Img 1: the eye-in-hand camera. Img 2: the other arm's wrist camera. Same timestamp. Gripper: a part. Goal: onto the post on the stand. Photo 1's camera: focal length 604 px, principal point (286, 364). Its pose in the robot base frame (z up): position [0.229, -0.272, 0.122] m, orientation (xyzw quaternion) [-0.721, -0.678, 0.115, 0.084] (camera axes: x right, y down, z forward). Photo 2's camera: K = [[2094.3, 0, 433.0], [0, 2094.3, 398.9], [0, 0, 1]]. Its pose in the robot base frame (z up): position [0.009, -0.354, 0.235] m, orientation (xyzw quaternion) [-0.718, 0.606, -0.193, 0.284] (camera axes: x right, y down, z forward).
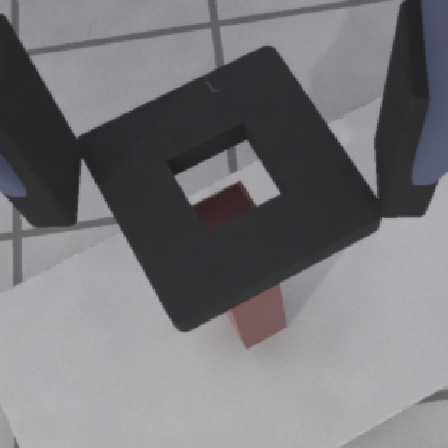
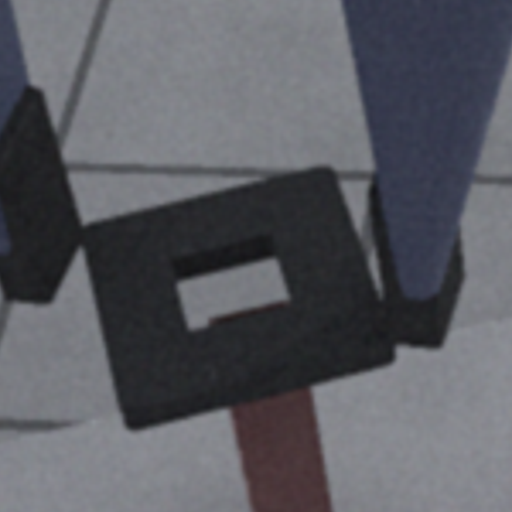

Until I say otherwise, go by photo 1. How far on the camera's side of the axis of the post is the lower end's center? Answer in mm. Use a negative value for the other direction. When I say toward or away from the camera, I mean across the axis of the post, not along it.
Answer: -0.5

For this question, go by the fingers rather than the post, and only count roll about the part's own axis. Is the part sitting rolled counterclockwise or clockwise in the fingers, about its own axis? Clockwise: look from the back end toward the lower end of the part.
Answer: counterclockwise

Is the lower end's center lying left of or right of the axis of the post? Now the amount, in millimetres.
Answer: right, 1.6 mm

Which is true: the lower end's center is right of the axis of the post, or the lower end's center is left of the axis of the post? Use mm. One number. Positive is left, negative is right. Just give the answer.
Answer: -1.6
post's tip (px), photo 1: (225, 217)
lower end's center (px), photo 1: (229, 191)
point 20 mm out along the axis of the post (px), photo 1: (203, 138)
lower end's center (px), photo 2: (236, 305)
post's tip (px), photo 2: (255, 333)
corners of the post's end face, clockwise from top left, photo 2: (214, 316), (282, 300), (297, 349), (228, 366)
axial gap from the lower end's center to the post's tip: 6.0 mm
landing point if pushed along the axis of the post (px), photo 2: (243, 336)
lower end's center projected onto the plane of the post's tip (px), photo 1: (234, 211)
